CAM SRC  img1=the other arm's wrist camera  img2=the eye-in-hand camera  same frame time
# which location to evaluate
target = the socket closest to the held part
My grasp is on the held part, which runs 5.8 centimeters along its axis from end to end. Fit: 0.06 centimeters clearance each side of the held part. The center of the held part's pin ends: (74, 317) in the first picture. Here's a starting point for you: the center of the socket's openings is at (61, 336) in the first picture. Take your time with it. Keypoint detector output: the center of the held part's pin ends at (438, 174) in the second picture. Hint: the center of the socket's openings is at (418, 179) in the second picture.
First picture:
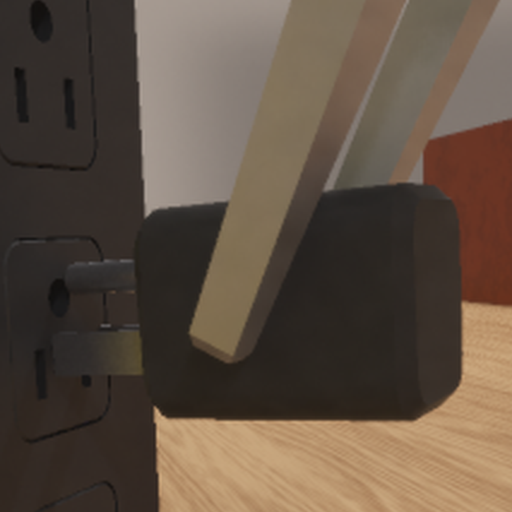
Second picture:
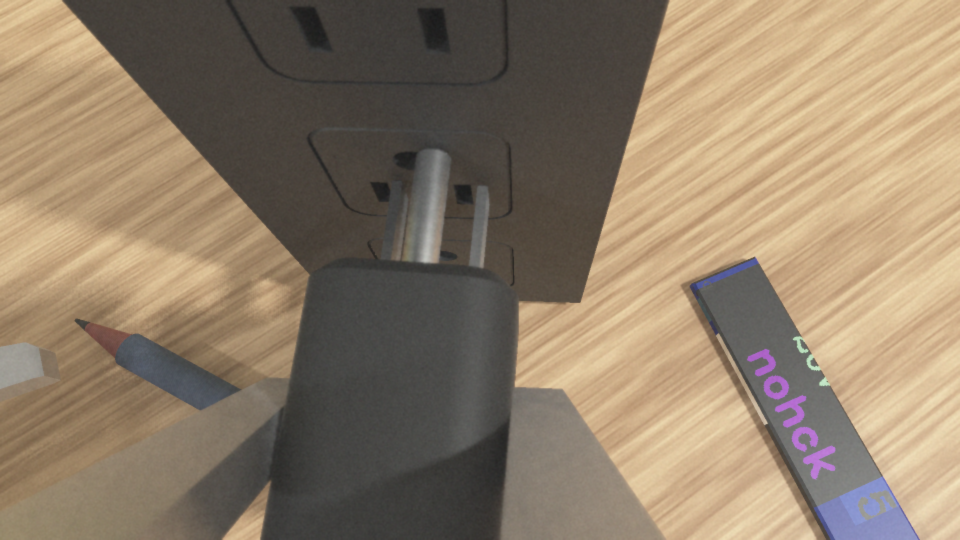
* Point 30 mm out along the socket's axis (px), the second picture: (400, 380)

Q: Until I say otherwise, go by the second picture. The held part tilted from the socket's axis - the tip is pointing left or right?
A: Right

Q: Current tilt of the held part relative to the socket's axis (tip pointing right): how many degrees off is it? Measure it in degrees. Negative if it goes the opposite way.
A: 2
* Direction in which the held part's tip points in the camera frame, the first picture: [-0.87, -0.02, 0.49]

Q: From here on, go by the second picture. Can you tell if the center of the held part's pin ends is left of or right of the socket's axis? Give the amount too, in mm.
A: 2.8 mm right

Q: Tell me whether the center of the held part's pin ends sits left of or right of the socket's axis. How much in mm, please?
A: 2.8 mm right
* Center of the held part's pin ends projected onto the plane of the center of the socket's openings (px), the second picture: (438, 172)

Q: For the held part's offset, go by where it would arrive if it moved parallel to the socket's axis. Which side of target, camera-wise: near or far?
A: Near.
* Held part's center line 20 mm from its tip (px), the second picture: (422, 306)
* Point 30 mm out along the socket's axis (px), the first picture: (240, 336)
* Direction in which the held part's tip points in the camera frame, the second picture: [0.09, -0.94, 0.34]

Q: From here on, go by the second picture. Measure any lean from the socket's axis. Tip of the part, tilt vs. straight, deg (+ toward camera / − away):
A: -2°

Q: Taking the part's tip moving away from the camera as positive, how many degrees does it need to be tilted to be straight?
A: -2°
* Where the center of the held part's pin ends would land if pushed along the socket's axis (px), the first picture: (72, 317)

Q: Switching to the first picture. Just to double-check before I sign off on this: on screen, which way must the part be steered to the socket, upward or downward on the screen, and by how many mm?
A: Downward, 2.9 mm
